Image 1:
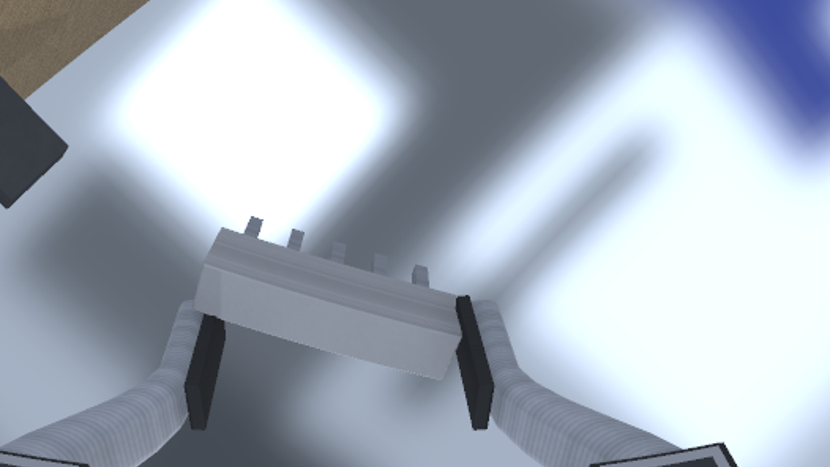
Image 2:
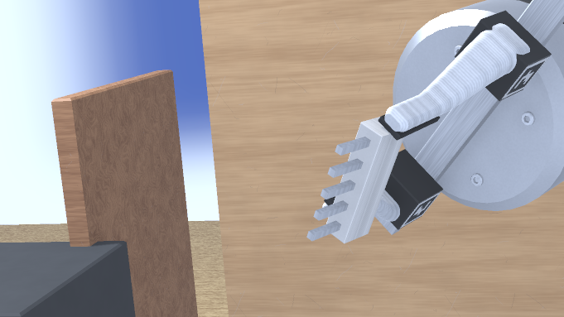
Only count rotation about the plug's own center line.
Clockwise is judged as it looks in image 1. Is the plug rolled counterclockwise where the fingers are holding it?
No

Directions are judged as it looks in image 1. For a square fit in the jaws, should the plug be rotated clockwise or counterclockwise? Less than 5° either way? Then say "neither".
Counterclockwise

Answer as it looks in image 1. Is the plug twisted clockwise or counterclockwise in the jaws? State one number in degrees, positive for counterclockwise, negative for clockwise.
-16
